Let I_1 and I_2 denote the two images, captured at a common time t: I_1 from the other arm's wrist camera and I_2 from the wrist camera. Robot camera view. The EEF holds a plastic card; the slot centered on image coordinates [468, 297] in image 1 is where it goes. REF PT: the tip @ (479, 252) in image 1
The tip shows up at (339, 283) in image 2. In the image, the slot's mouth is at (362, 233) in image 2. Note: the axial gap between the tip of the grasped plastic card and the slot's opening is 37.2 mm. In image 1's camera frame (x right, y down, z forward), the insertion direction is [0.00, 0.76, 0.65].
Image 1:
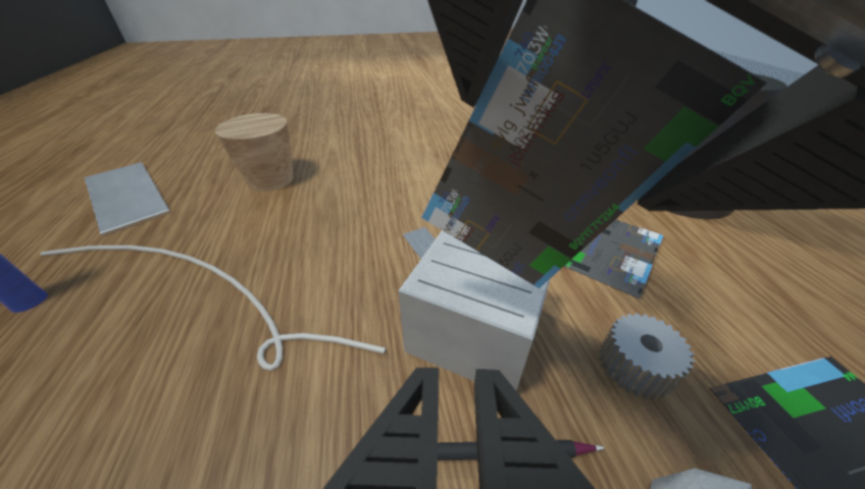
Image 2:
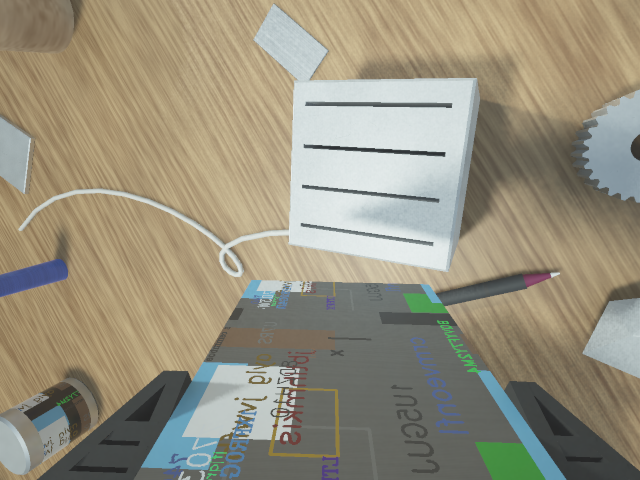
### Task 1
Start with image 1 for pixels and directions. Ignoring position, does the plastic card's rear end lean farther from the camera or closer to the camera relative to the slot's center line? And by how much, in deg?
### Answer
Closer, 6 degrees

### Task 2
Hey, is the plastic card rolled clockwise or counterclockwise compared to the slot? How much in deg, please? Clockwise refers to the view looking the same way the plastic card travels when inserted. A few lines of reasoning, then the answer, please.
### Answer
Across its tip, its midline runs from (424, 219) to (536, 286)
Matched to the slot, that would run from (425, 217) to (535, 288)
So it's rolled about 2° counterclockwise
Answer: Counterclockwise, 2 degrees

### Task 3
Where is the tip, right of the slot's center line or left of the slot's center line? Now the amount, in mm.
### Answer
Right, 3.0 mm

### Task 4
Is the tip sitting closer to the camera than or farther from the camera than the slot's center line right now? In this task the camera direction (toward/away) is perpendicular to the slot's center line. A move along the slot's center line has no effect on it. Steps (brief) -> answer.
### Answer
Image 1: tip at (479, 252), slot at (468, 297)
Image 2: tip at (339, 283), slot at (362, 233)
Let g be the gap along the axis, d the offset away from image 1's camera, and s the offset to the right in image 1
s ≈ 3.0 mm
In image 1 it looks 18.0 mm out along the axis: 0.66 g + 0.76 d - 0.01 s = 18.0
In image 2 it looks 8.9 mm across the axis (down is positive): -0.91 d + 0.41 s = 8.9
Solving: g = 37.0 mm, d = -8.4 mm
Answer: Closer
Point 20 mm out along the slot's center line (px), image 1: (471, 268)
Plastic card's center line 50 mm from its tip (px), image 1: (556, 151)
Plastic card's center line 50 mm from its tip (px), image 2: (346, 385)
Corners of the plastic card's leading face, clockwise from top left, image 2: (256, 279), (424, 284), (423, 286), (256, 282)
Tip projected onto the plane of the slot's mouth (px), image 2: (373, 253)
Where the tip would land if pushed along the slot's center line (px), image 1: (472, 312)
